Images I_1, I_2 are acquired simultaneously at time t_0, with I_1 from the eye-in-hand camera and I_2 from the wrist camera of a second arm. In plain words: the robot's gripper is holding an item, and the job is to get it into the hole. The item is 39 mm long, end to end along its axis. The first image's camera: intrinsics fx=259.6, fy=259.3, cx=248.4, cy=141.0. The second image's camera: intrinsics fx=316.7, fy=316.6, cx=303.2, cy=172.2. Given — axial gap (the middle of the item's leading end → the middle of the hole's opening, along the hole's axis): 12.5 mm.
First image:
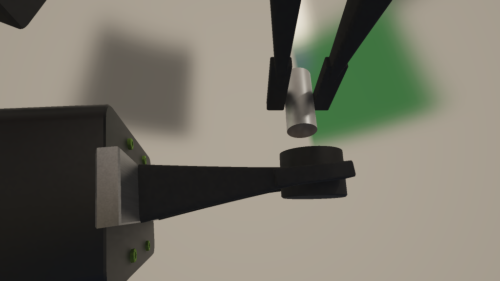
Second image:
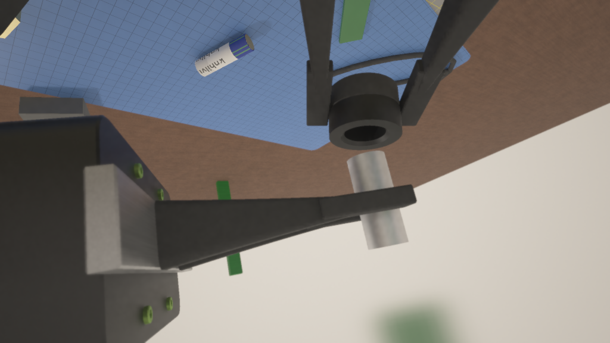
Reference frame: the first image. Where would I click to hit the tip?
(302, 131)
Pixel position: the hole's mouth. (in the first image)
(310, 153)
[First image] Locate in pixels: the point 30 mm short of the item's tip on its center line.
(297, 88)
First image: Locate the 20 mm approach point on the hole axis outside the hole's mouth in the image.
(307, 119)
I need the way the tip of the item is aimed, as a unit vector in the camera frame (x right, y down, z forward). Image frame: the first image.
[-0.01, 0.89, -0.46]
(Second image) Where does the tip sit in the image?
(365, 157)
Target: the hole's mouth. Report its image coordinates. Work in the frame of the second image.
(365, 136)
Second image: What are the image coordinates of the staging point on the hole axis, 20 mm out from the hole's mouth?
(367, 176)
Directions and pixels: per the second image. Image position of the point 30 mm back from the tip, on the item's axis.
(382, 224)
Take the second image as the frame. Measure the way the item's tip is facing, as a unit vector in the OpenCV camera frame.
[-0.19, -0.95, 0.25]
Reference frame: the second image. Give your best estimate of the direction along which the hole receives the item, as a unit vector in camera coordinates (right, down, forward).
[0.00, -0.95, 0.31]
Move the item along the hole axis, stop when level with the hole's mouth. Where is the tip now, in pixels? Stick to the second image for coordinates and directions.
(363, 132)
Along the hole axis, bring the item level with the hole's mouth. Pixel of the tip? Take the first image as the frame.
(303, 152)
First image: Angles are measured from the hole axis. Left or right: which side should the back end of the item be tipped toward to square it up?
Right
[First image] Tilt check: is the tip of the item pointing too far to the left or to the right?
right
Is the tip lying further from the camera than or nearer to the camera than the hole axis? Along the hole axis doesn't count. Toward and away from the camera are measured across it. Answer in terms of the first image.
nearer
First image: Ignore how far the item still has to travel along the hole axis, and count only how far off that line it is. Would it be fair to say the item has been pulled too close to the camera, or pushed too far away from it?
pulled
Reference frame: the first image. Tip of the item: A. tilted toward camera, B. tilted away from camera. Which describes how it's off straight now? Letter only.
A
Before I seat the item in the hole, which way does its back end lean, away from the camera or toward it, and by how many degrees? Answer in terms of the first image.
Away from the camera, by 12 degrees.
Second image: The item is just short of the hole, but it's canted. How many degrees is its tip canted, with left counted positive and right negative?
+10°
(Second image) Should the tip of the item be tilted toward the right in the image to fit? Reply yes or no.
yes
